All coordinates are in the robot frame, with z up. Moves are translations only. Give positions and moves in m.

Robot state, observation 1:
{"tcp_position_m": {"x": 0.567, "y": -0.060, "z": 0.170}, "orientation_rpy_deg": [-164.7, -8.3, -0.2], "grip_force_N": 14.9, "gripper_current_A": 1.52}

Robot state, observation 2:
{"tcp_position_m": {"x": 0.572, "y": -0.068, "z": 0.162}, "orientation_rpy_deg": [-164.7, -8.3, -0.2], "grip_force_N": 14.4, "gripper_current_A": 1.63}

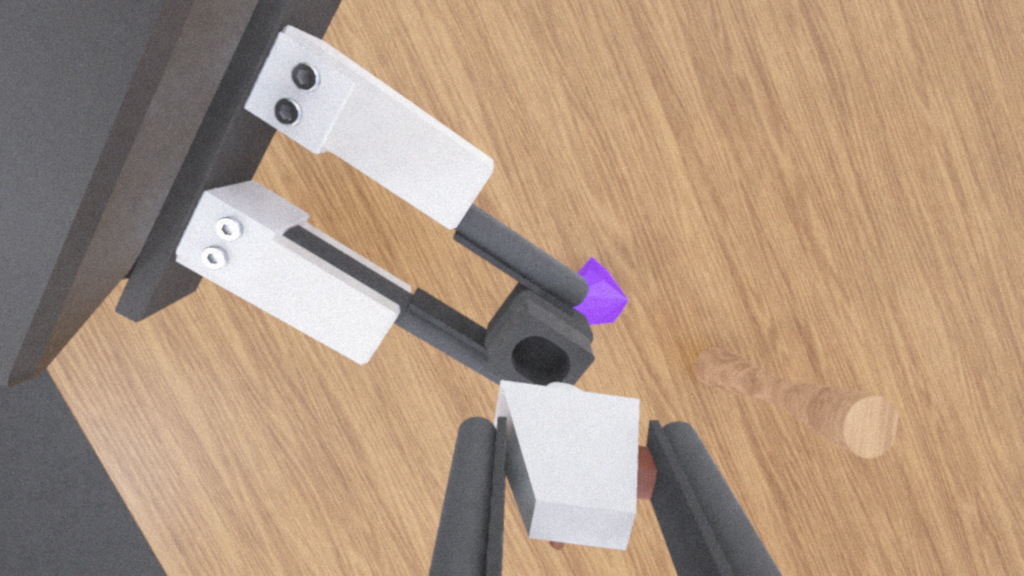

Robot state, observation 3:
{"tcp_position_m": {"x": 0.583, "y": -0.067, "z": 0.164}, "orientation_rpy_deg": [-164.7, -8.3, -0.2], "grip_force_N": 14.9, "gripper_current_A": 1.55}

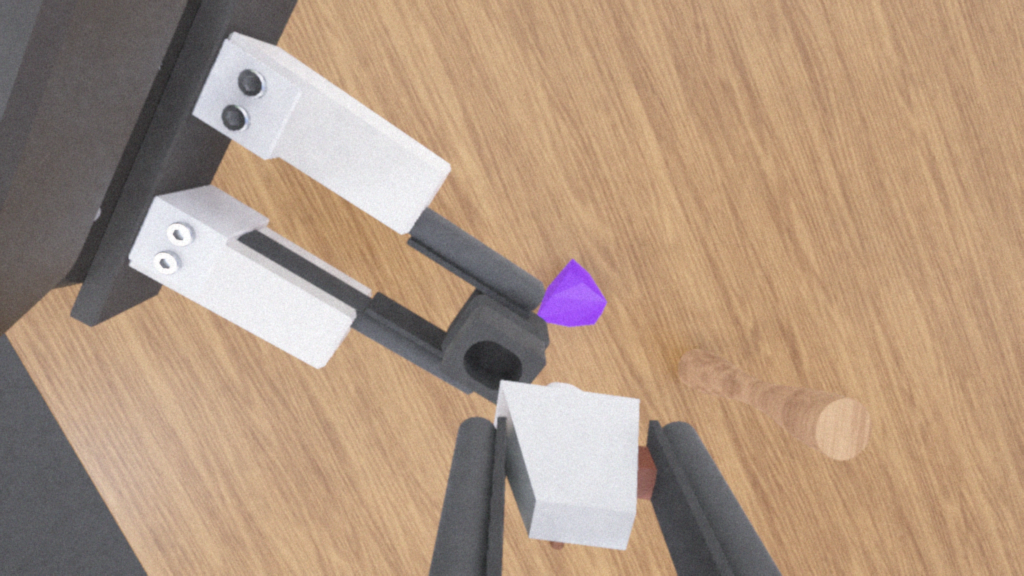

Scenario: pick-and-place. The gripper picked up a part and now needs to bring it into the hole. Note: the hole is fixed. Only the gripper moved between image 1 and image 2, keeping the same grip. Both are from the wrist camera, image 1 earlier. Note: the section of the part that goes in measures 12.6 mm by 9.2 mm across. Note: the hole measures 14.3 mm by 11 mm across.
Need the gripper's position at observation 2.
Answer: {"x": 0.572, "y": -0.068, "z": 0.162}

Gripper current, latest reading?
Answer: 1.55 A

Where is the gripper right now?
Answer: {"x": 0.583, "y": -0.067, "z": 0.164}
